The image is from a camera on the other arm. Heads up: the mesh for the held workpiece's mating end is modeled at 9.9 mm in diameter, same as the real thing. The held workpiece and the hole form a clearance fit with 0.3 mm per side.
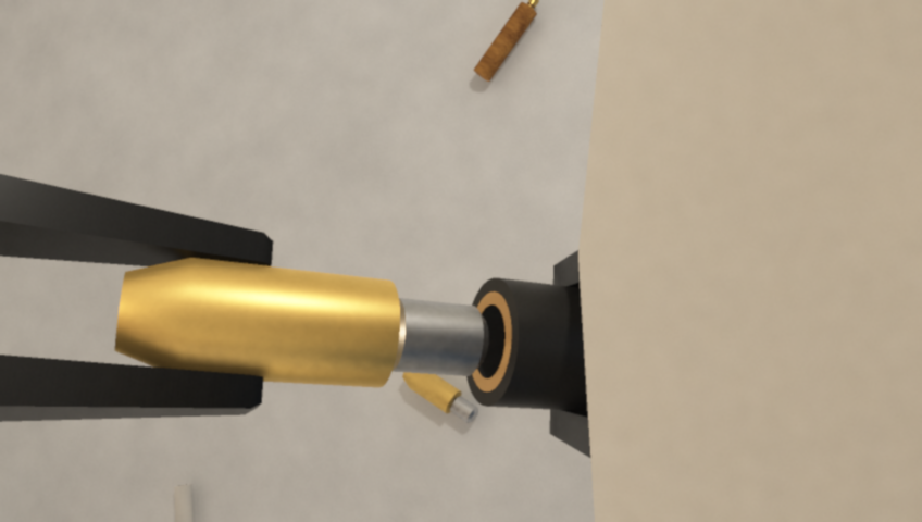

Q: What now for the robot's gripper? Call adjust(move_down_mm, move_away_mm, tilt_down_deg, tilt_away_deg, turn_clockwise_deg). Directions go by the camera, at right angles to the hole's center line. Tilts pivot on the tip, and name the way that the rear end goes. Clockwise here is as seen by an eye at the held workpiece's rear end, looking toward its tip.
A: adjust(-0.1, 0.1, 0, 0, 0)
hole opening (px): (489, 341)
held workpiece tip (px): (478, 341)
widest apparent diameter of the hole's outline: 74 px
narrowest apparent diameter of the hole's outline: 31 px
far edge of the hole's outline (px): (474, 340)
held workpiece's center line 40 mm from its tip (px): (175, 315)
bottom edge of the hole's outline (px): (486, 378)
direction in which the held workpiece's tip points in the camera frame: [0.92, 0.11, 0.38]
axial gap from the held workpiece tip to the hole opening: 1.7 mm
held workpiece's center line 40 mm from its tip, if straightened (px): (175, 316)
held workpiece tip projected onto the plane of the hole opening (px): (489, 342)
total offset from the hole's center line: 0.2 mm
